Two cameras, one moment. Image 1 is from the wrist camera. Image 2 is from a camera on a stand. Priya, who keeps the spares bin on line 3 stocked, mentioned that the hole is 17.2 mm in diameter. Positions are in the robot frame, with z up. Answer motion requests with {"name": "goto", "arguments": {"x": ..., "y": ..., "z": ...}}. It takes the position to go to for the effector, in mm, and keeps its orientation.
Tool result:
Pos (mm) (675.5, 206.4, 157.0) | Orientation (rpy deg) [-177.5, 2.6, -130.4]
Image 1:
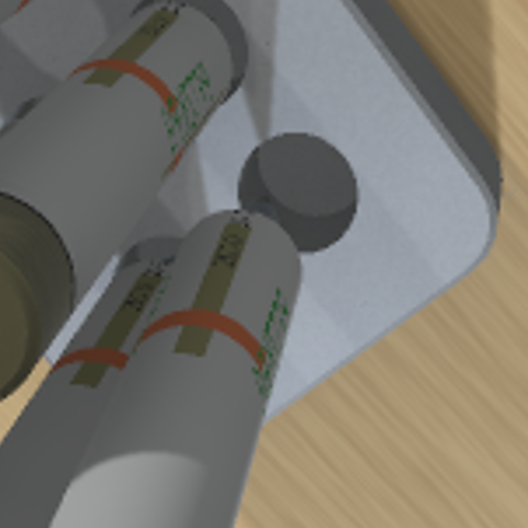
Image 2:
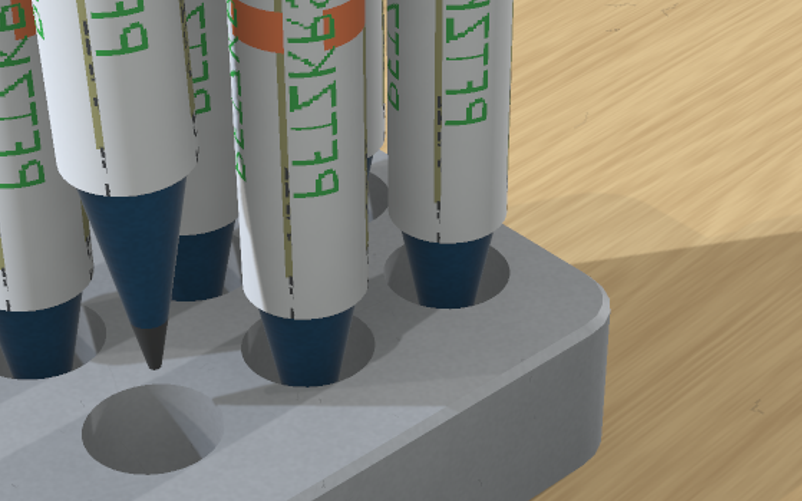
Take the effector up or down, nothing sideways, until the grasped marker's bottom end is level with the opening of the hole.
{"name": "goto", "arguments": {"x": 675.5, "y": 206.4, "z": 150.3}}
